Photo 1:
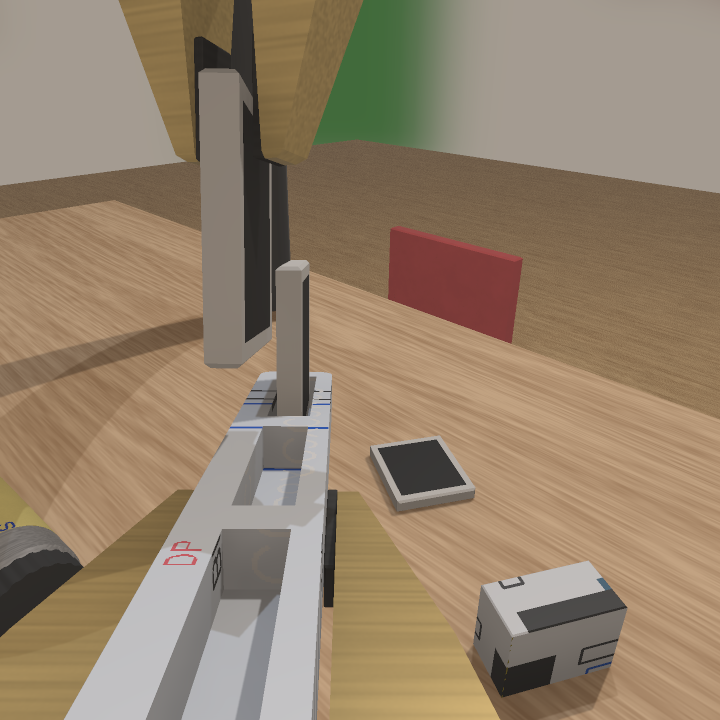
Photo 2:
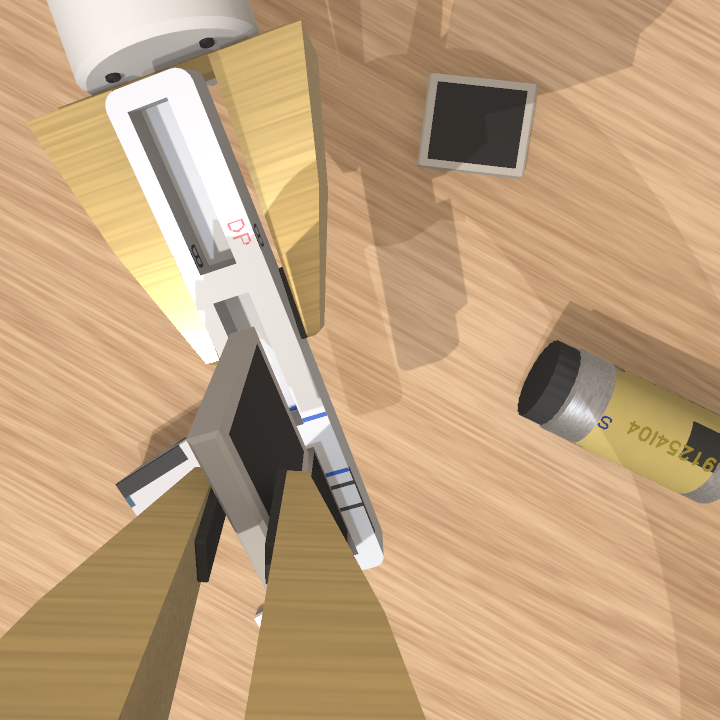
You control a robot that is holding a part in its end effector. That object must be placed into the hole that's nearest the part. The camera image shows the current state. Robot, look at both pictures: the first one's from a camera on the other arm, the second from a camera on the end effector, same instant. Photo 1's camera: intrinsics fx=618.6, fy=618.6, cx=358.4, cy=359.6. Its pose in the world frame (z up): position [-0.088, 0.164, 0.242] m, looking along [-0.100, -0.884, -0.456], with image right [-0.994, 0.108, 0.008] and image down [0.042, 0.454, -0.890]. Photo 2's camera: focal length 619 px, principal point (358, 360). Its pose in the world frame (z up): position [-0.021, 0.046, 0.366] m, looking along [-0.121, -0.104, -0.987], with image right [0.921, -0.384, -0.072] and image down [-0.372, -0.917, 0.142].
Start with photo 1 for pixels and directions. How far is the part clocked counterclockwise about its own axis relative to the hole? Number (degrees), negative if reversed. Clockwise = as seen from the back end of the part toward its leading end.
-0.9
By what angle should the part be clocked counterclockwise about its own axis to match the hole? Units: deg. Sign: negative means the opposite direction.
0.9
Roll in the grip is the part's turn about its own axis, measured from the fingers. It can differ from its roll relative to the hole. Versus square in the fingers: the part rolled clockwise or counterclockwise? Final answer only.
Counterclockwise
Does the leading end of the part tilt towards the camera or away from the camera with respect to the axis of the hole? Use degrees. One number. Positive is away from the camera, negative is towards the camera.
-3.4
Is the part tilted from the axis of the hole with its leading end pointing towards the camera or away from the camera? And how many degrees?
Towards, 3.4 deg
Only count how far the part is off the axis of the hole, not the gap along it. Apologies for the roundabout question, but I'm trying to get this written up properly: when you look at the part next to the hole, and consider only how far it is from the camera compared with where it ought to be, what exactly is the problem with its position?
It's too far from the camera
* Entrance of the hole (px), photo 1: (276, 459)
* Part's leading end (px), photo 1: (243, 353)
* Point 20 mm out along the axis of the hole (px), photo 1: (275, 382)
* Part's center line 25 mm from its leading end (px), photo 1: (242, 250)
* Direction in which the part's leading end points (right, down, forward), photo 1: [-0.02, 0.99, 0.14]
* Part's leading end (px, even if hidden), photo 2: (271, 395)
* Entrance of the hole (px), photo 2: (260, 366)
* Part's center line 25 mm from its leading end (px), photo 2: (261, 439)
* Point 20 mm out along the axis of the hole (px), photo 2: (251, 390)
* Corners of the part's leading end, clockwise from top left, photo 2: (235, 334), (252, 329), (304, 450), (288, 454)
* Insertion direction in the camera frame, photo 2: [0.00, -0.39, 0.92]
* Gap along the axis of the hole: 27 mm
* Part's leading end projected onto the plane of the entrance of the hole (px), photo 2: (281, 361)
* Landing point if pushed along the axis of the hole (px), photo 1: (245, 457)
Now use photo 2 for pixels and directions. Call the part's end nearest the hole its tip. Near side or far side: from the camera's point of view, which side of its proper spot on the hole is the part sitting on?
Near side
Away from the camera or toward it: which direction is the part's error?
Toward the camera.
